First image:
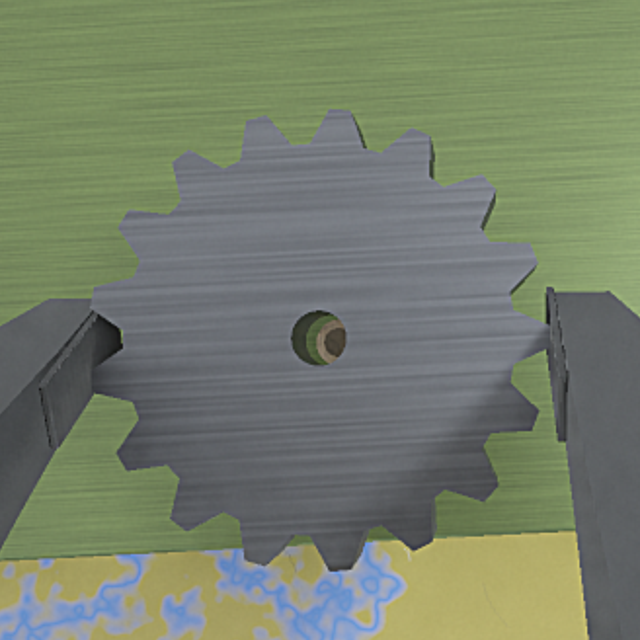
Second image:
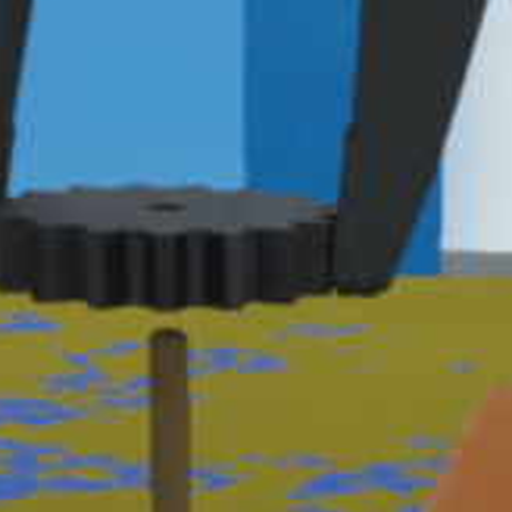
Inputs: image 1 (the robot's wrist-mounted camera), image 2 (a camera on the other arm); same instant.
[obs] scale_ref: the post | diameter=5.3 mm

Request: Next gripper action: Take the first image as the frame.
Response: It's lined up and straight, so guide it straight on.
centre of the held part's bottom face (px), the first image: [331, 340]
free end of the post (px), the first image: [338, 342]
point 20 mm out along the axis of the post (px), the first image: [312, 336]
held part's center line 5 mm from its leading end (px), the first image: [325, 339]
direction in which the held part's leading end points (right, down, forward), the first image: [0.01, 0.05, 1.00]
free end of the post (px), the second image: [168, 329]
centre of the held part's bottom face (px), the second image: [166, 280]
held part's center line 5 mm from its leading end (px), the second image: [166, 242]
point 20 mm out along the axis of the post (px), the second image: [165, 176]
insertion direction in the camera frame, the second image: [-0.05, 0.96, 0.27]
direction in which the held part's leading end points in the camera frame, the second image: [-0.05, 0.96, 0.27]
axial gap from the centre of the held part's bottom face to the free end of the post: 7 mm
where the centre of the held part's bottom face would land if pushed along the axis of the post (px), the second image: [167, 329]
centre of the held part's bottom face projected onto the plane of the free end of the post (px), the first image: [339, 342]
